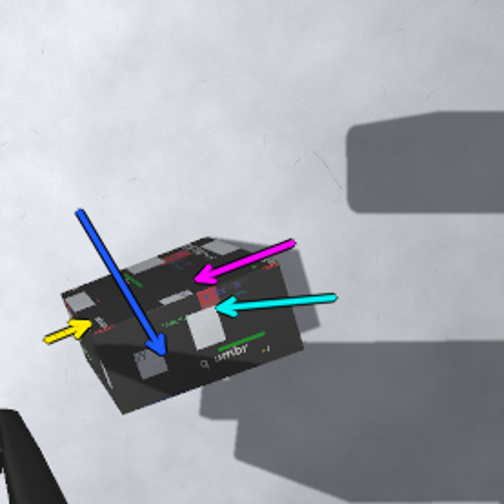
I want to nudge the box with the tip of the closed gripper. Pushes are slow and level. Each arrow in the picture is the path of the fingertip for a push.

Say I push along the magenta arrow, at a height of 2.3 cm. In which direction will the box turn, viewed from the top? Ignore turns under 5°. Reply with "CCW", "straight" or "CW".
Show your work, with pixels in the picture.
The push goes from (292, 243) to (197, 279).
In the picture, it goes mostly left.
The center of mass is at (168, 318).
The push's line passes above the center of mass.
Pushing left, above the center of mass, turns it counterclockwise.
Answer: CCW
